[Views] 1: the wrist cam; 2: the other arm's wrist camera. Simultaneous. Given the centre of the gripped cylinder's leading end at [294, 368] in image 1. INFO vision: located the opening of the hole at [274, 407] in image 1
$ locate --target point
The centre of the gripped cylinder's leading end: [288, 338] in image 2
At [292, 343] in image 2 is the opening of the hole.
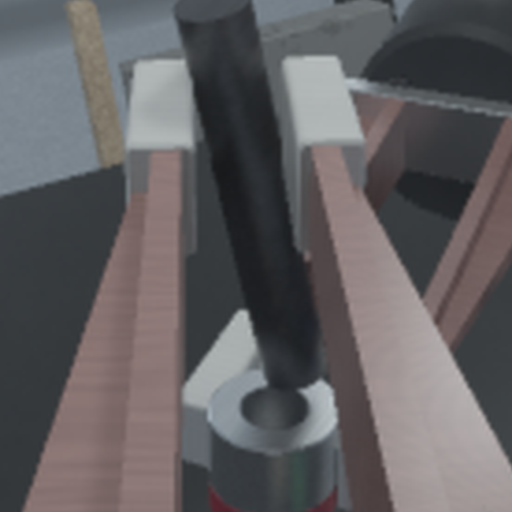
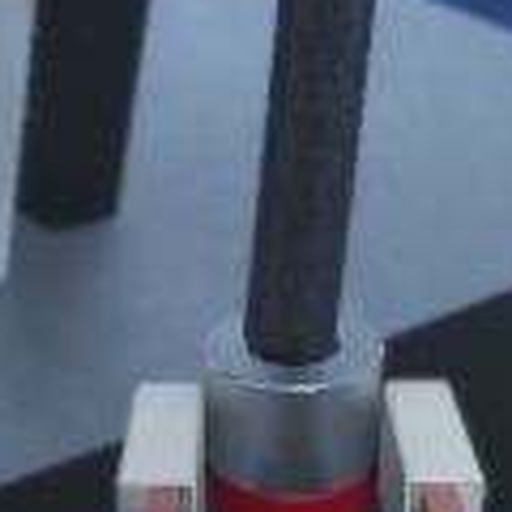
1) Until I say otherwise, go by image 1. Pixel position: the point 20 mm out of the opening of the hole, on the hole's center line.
[276, 318]
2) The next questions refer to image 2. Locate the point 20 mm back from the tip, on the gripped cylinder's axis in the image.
[306, 182]
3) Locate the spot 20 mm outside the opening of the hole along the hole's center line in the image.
[293, 202]
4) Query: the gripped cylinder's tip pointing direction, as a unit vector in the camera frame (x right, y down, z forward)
[-0.10, 0.96, 0.25]
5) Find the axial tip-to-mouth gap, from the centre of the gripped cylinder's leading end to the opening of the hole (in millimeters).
4.3
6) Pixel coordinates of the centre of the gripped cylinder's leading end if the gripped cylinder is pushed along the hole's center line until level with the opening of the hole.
[288, 368]
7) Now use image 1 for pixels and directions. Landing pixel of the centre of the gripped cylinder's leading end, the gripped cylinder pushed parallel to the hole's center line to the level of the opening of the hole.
[294, 386]
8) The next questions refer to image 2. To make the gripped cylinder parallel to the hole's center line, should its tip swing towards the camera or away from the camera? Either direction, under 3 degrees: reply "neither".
Away
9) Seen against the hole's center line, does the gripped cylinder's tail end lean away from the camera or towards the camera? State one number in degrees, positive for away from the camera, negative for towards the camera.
11
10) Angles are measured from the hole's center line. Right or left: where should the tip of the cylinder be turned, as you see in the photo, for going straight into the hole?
right
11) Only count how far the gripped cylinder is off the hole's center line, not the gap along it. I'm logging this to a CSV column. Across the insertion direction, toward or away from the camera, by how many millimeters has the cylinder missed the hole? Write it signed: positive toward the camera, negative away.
7.0
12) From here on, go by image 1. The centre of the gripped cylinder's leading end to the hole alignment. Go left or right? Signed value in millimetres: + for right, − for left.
-3.4
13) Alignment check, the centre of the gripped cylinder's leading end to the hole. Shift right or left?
Left
